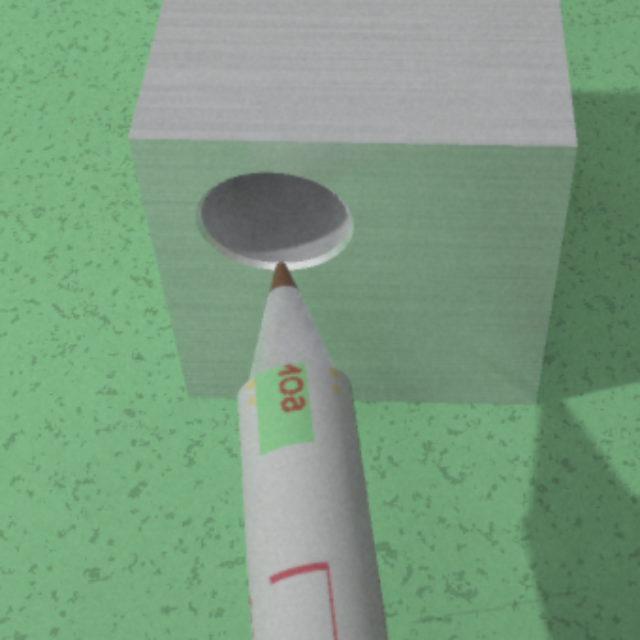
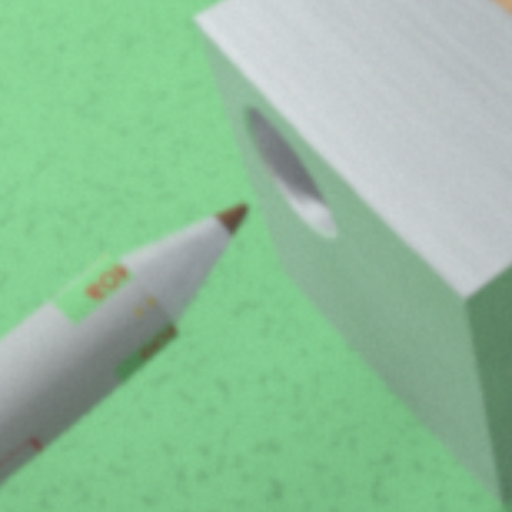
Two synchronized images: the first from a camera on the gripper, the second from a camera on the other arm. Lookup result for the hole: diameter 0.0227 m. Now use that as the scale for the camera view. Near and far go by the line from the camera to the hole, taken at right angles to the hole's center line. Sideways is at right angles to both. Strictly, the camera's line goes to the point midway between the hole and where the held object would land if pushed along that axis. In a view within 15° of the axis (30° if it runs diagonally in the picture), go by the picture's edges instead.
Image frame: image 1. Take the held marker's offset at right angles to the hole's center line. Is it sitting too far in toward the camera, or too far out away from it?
Too far in toward the camera

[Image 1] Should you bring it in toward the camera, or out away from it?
Out away from it

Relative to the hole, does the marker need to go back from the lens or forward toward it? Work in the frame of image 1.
Back from the lens, 1 mm.

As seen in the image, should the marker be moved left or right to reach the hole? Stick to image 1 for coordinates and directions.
Left

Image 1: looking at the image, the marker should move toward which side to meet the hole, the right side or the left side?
the left side

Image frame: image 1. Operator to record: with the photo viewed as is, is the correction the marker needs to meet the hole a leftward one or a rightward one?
Leftward

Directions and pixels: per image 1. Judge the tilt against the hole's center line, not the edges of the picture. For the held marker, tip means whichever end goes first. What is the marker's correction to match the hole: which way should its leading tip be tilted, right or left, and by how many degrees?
Right, 10 degrees

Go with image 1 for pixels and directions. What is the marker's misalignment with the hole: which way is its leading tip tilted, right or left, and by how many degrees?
Left, 10 degrees

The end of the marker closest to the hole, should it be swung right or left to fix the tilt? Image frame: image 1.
It should be swung right.
